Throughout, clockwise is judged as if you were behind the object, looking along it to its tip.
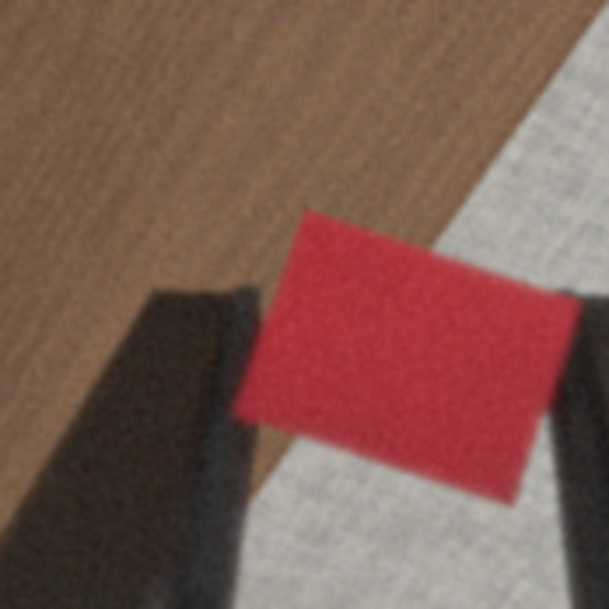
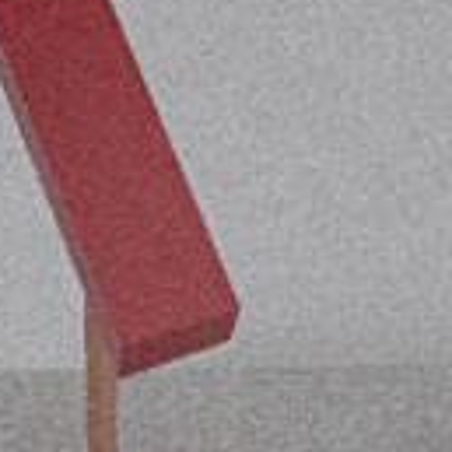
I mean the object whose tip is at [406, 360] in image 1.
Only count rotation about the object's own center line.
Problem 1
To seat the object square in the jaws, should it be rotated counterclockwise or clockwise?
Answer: Counterclockwise
